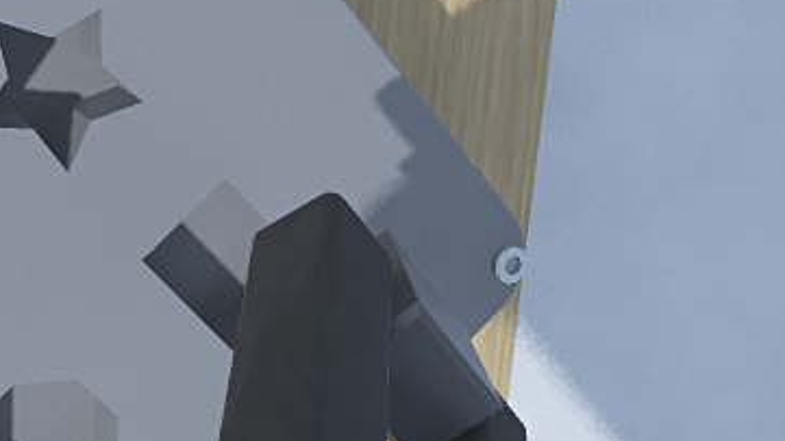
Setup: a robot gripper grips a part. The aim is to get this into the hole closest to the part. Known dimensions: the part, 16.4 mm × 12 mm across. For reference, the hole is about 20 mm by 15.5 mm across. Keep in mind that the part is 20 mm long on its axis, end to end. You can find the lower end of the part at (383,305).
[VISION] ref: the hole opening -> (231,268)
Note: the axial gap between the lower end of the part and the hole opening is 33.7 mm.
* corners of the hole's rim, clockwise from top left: (141,260), (226,178), (315,275), (236,354)
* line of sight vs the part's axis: 29 degrees
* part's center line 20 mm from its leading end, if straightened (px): (465,362)
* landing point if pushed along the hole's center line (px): (277,230)
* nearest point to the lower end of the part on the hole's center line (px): (330,350)

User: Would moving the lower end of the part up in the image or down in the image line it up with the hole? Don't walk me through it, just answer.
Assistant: down

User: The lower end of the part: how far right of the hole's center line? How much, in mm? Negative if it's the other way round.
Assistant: 6.8

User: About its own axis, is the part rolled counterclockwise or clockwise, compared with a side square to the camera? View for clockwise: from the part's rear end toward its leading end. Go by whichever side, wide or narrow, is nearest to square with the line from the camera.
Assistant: counterclockwise

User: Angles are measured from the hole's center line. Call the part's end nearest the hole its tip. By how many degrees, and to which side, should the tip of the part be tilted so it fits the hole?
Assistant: 15° to the left

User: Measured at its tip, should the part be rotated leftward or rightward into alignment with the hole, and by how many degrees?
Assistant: Leftward, 15°

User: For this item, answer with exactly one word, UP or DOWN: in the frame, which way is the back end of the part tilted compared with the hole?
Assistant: DOWN

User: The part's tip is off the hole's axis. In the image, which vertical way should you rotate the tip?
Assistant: Down
